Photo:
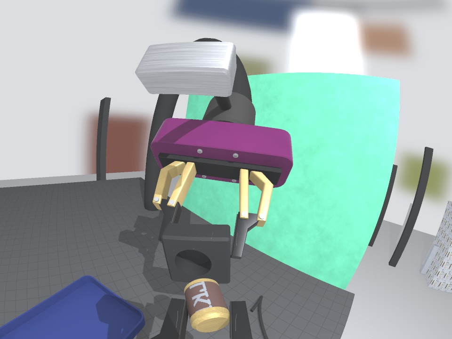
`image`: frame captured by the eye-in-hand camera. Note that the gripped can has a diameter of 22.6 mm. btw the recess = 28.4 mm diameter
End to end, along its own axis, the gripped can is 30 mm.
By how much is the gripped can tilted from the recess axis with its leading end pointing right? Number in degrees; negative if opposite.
-18
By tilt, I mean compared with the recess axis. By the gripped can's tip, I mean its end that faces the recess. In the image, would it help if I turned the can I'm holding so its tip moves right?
Yes
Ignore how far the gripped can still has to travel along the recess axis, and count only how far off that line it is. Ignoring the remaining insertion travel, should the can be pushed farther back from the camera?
Yes.
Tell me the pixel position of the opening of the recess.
[192, 263]
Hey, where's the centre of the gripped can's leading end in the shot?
[200, 287]
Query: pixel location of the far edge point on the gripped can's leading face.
[199, 295]
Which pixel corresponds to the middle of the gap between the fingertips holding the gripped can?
[208, 305]
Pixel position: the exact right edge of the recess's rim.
[211, 267]
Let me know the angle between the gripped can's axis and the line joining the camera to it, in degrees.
53
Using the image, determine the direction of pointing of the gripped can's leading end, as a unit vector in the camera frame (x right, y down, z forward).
[-0.30, -0.28, 0.91]
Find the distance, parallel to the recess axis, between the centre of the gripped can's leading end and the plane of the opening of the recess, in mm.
24.6 mm
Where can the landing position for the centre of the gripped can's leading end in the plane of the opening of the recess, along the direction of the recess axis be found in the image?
[204, 262]
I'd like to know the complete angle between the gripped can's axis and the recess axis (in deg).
18
